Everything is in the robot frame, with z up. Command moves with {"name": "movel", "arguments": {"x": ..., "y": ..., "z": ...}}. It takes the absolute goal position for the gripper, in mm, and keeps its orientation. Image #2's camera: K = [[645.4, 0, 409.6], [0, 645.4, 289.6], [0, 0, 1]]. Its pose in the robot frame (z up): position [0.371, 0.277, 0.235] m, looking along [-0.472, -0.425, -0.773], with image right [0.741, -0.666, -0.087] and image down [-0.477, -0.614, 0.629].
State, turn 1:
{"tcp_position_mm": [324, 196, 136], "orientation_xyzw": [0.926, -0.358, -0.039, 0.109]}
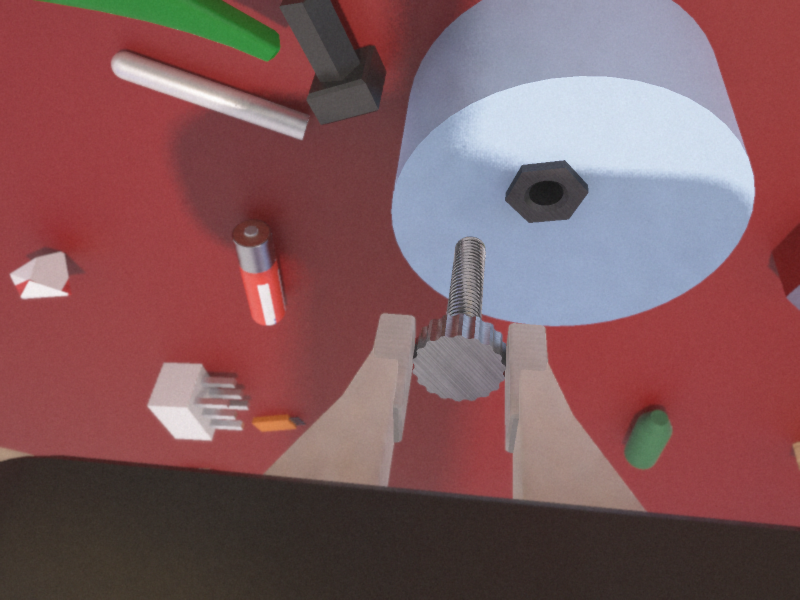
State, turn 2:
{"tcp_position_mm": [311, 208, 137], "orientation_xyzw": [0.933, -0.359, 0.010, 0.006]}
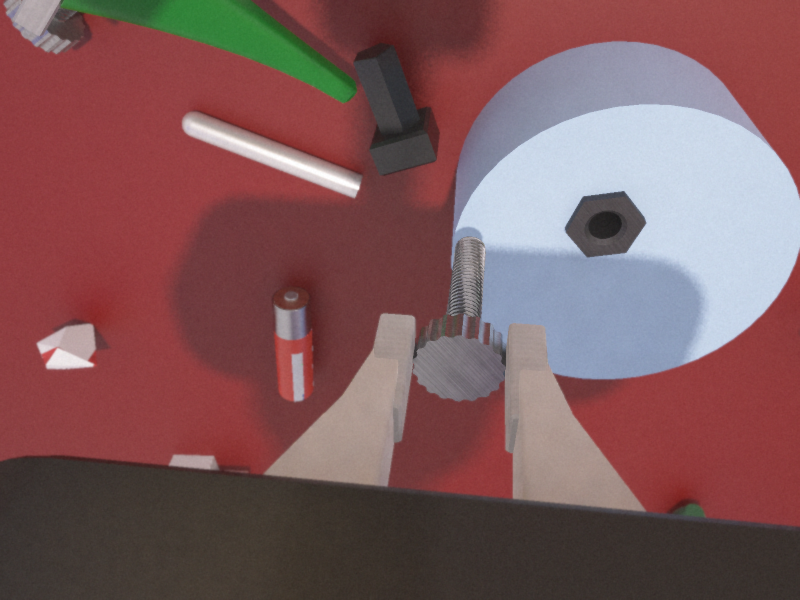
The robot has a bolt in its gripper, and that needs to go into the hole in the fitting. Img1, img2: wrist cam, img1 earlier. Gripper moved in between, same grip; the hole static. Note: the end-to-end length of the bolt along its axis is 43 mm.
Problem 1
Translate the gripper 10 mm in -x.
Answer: {"name": "movel", "arguments": {"x": 301, "y": 208, "z": 137}}
